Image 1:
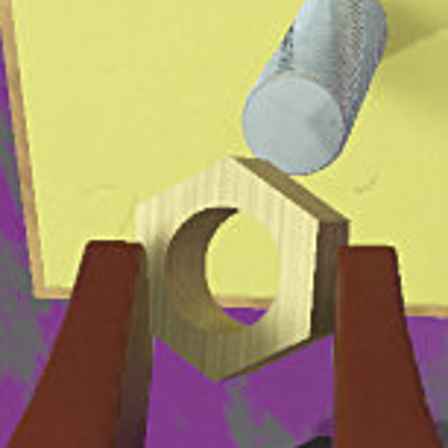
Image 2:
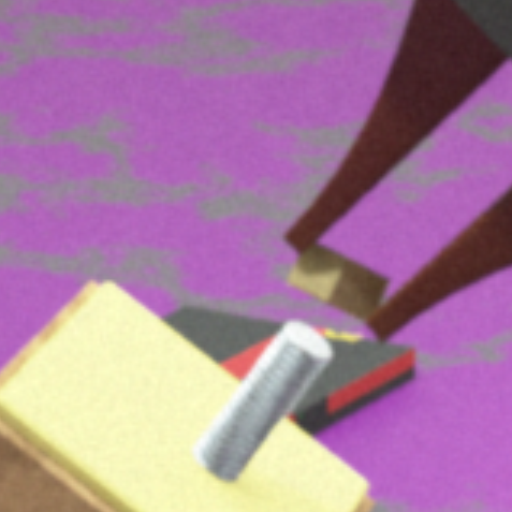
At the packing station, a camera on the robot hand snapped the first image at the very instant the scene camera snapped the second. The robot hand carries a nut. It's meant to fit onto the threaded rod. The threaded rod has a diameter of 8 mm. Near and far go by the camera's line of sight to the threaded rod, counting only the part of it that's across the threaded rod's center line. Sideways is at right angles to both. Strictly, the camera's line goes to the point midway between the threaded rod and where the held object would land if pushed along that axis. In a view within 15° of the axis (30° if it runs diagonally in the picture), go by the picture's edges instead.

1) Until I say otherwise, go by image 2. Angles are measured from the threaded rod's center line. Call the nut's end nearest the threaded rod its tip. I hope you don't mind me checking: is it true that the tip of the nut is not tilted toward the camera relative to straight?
No
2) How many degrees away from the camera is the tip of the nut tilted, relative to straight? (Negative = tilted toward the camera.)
-23°
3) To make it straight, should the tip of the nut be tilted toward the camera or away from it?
The tip should be tilted 23° away from the camera.
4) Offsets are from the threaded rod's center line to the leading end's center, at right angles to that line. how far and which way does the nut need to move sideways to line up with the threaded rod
1 mm right
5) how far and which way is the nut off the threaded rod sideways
1 mm left
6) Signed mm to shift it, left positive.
-1 mm
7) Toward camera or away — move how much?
7 mm away from the camera.
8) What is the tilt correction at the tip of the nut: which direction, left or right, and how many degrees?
Left, 11°
